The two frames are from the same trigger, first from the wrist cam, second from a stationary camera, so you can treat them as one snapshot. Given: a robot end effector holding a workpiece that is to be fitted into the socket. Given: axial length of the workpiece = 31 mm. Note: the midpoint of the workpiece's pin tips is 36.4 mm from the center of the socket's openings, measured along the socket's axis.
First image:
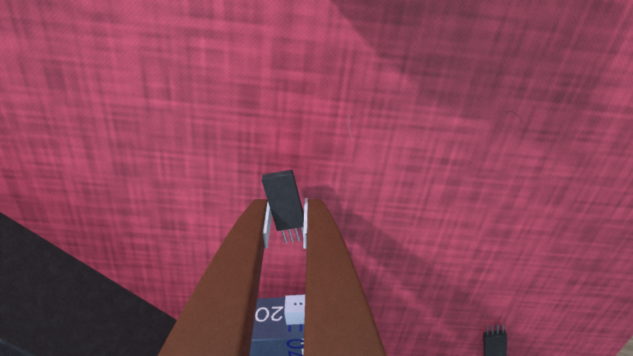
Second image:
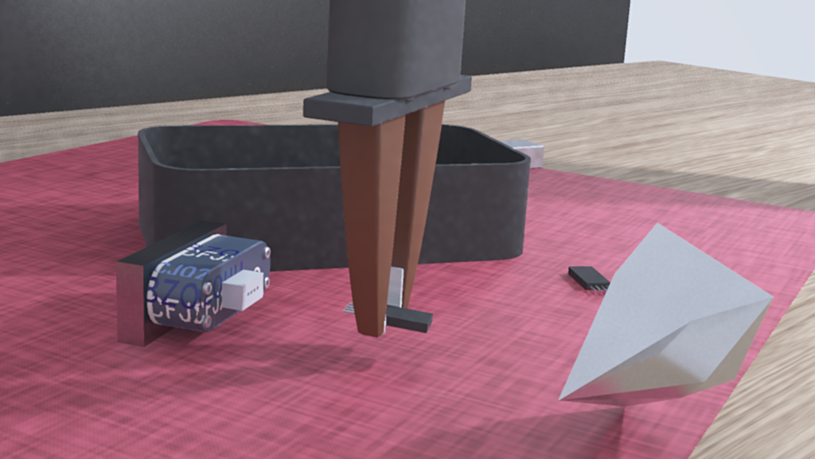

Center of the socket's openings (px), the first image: (304, 303)
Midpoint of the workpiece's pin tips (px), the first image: (295, 241)
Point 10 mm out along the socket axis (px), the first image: (302, 287)
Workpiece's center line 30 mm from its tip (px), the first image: (277, 175)
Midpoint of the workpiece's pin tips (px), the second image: (346, 307)
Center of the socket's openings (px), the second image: (253, 291)
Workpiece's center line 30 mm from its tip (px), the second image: (428, 323)
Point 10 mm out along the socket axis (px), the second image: (278, 295)
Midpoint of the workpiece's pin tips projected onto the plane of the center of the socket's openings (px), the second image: (253, 292)
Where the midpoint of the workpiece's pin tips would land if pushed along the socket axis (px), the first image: (304, 302)
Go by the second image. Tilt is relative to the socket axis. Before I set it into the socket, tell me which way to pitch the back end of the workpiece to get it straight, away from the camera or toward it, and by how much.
Toward the camera by 8°
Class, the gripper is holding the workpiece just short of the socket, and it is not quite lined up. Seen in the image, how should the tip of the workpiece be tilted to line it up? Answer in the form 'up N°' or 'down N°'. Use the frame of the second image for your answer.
down 2°
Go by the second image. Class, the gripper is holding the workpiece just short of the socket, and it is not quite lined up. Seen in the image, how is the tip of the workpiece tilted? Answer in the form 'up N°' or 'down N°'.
up 2°
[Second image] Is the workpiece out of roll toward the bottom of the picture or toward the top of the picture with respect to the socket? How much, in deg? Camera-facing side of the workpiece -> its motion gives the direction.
0 degrees
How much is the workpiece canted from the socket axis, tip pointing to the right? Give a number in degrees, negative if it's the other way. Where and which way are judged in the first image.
6
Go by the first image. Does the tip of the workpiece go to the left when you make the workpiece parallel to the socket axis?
Yes
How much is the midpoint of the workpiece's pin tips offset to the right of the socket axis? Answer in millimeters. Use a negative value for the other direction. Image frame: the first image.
0
